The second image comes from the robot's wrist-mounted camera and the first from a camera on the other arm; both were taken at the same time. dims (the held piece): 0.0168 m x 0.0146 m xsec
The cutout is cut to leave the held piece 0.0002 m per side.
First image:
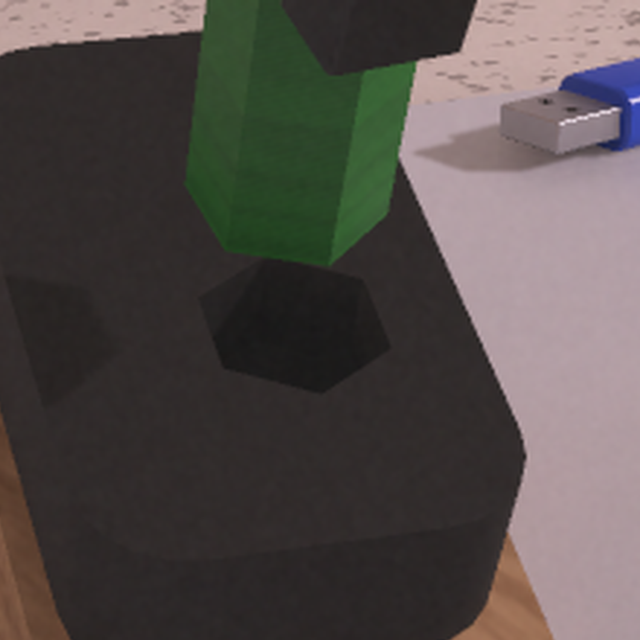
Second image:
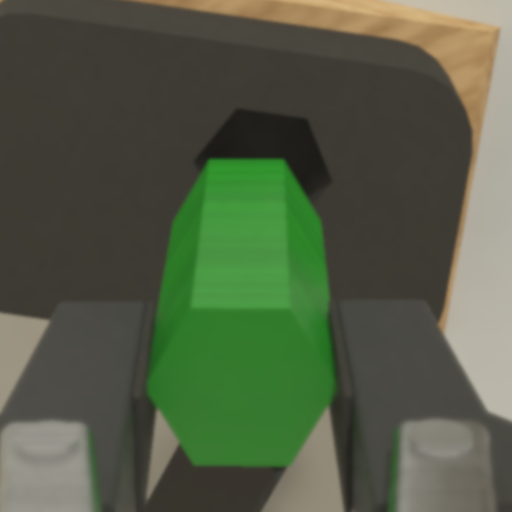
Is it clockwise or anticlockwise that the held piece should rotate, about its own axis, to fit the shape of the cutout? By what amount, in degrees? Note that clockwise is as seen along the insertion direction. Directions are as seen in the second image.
clockwise, 9°

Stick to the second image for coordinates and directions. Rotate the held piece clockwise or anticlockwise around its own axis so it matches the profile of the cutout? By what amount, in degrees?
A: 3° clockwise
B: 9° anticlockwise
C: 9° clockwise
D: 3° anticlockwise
C

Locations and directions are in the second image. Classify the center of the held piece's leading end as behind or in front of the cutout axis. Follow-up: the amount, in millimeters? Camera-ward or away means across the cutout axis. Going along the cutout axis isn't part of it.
behind, 1.7 mm

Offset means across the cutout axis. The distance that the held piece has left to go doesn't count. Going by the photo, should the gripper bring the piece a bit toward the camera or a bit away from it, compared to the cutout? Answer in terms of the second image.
A bit toward the camera, 1.7 mm.

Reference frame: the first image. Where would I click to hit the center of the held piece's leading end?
[285, 199]

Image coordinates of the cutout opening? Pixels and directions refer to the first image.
[294, 322]

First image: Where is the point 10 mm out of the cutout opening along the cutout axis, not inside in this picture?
[309, 235]

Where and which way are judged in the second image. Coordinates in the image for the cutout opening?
[262, 171]

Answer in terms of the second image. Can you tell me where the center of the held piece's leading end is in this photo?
[246, 221]

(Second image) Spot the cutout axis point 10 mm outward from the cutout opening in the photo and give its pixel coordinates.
[262, 199]

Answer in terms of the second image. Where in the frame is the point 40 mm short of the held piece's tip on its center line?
[241, 385]

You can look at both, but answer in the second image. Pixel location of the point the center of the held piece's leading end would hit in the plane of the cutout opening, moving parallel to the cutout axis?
[248, 184]

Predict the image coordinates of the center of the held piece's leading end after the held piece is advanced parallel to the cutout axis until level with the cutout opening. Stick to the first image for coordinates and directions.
[268, 312]
